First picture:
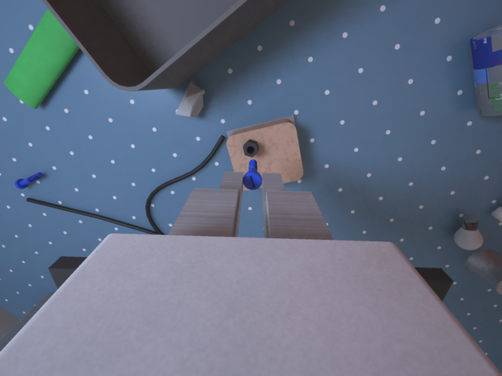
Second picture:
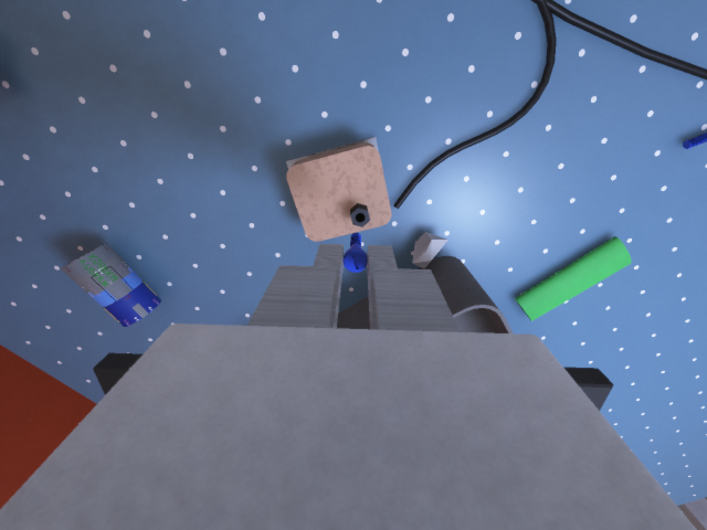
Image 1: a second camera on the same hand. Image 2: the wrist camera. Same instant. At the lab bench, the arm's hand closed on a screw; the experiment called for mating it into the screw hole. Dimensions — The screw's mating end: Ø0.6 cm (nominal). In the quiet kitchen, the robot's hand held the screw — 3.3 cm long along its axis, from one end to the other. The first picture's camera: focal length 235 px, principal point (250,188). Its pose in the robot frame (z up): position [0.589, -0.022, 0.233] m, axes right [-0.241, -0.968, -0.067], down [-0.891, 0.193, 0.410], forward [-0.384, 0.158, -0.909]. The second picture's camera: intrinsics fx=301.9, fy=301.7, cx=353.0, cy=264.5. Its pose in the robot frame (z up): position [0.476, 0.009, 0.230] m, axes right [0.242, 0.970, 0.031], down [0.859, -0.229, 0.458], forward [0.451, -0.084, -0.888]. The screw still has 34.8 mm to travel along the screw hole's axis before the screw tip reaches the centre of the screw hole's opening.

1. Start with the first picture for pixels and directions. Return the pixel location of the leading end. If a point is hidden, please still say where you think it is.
(253,163)
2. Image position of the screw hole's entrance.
(250,149)
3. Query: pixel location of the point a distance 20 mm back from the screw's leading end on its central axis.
(252,173)
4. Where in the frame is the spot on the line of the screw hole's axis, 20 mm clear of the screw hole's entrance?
(248,156)
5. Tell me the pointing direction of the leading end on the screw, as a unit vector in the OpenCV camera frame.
[0.02, -0.43, 0.90]
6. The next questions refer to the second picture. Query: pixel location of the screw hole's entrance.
(360,217)
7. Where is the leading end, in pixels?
(356,237)
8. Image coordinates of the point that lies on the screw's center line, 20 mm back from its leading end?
(355,251)
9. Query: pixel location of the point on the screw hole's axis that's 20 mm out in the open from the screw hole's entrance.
(362,228)
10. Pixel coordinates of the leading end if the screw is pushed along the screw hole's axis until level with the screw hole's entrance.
(354,217)
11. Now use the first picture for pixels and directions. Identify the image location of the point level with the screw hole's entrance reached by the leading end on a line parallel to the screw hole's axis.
(255,150)
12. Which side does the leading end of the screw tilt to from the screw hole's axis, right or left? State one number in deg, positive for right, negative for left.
-3.1
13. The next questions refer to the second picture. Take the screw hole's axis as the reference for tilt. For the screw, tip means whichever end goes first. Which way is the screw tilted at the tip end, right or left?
Right
